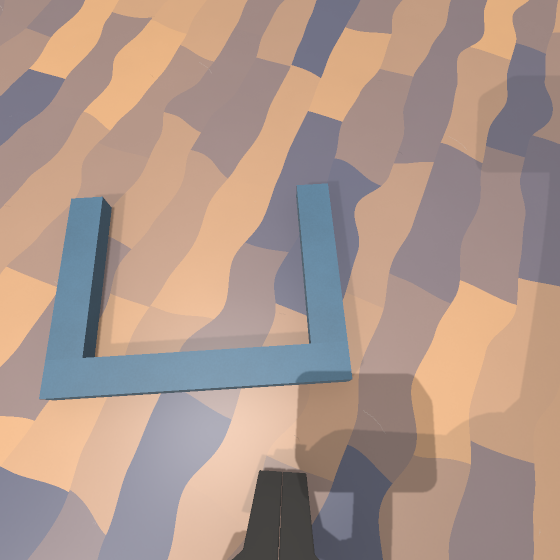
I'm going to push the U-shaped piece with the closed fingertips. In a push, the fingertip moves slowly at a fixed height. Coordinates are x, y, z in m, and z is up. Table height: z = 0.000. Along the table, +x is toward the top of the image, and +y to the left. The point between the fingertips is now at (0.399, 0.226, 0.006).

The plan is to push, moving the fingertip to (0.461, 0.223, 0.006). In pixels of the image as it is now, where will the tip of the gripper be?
(288, 327)

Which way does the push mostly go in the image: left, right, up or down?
up

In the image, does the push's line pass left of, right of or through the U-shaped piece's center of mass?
Right of it

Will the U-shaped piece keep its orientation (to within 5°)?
No.
